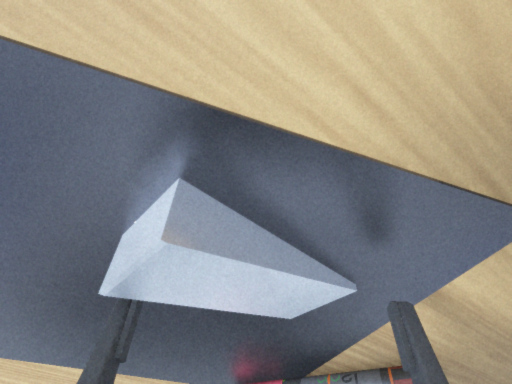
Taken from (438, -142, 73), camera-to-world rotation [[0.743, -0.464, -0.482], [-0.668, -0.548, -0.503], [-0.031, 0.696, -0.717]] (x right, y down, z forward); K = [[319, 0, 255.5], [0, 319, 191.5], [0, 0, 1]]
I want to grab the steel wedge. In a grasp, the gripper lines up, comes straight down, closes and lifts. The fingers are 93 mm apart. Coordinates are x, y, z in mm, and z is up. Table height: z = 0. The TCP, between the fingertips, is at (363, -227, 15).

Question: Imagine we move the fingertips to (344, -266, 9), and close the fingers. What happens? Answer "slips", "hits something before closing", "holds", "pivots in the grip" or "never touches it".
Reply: never touches it
